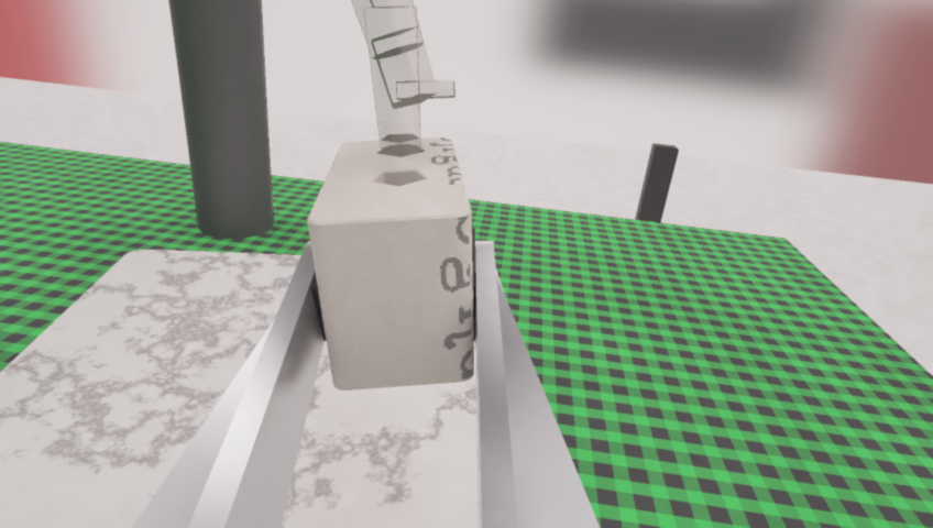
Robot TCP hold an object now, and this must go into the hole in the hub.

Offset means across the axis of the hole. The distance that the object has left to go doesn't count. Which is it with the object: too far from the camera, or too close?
Too close to the camera, 3.0 mm.
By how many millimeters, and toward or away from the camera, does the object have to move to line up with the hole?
3.0 mm away from the camera.
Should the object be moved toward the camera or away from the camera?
away from the camera
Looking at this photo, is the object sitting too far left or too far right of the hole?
It's sitting too far right.
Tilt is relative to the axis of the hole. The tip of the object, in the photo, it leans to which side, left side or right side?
right
